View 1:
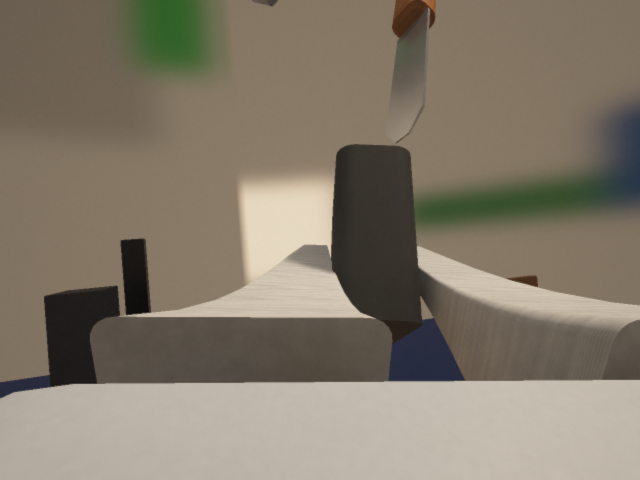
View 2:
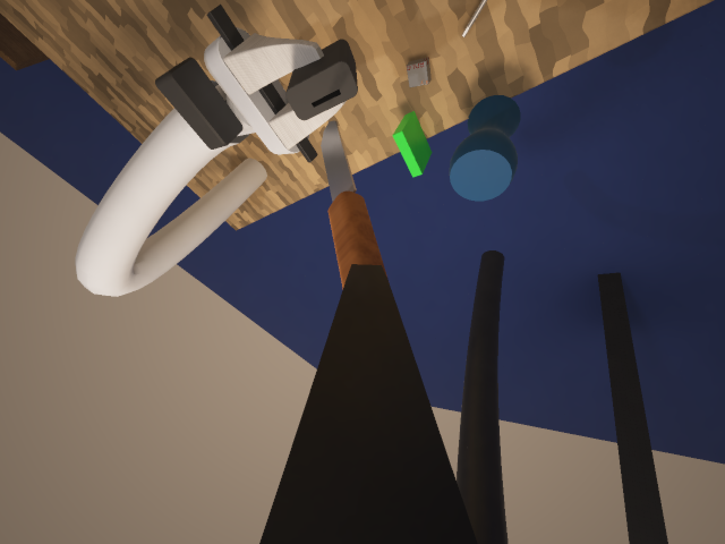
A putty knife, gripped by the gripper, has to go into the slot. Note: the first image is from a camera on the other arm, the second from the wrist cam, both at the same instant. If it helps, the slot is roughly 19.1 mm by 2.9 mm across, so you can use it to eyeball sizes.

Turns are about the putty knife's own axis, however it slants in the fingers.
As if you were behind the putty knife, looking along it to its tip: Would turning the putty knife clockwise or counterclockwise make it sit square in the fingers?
Counterclockwise

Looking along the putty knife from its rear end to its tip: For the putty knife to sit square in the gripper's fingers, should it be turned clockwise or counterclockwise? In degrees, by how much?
Counterclockwise, 31°

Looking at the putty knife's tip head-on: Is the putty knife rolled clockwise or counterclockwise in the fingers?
Counterclockwise
